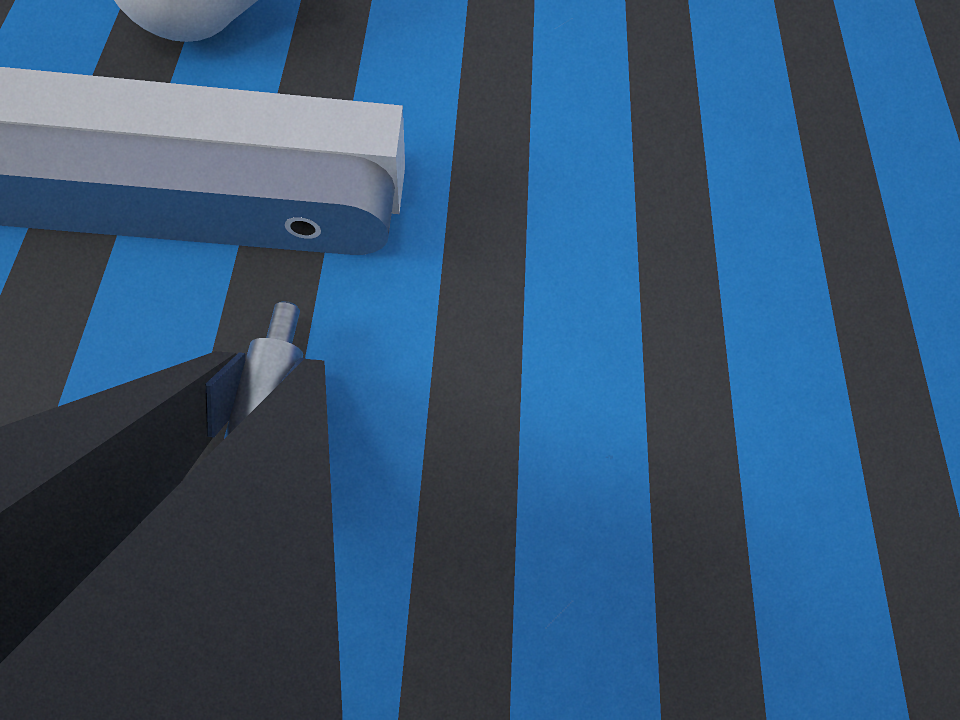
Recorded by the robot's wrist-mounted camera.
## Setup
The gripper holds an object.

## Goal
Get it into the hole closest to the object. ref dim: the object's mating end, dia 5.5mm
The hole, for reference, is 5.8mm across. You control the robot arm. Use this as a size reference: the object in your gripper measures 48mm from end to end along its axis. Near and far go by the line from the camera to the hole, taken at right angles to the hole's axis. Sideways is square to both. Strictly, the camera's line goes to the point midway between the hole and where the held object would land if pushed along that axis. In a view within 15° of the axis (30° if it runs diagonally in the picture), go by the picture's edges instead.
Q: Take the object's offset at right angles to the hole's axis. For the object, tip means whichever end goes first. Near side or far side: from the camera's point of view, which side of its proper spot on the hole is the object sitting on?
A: Far side
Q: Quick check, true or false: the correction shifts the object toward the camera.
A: True
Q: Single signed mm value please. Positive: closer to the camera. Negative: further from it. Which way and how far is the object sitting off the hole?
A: -1.4
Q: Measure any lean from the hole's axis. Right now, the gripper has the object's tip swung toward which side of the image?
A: Right
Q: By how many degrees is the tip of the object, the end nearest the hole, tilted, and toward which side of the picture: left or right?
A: 2.8° to the right
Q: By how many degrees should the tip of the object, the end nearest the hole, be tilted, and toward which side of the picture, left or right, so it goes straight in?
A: 2.8° to the left
